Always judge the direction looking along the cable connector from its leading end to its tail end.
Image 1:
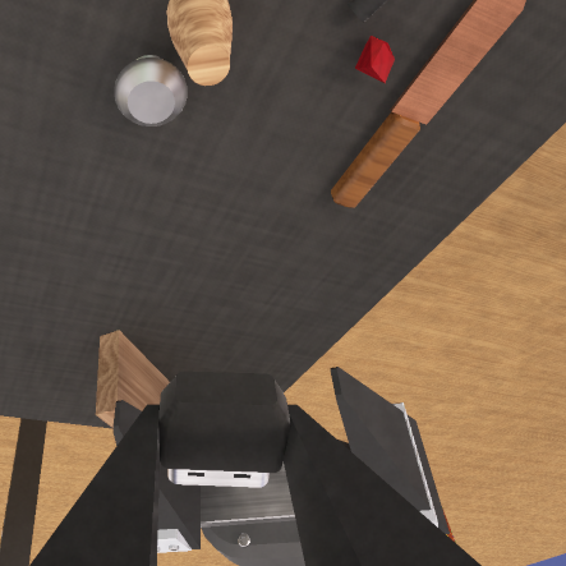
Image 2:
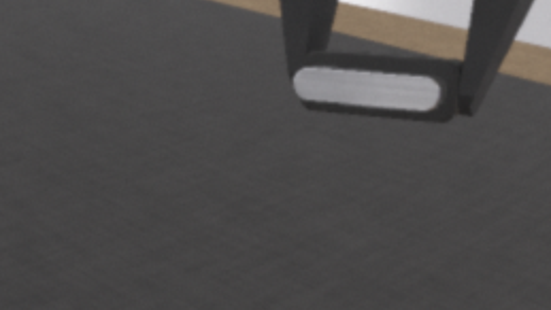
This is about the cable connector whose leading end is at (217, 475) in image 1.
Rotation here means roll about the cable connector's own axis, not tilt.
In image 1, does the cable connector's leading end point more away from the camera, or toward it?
away
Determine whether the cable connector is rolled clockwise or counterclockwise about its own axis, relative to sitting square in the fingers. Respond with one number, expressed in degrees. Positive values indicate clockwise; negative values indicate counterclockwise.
-2
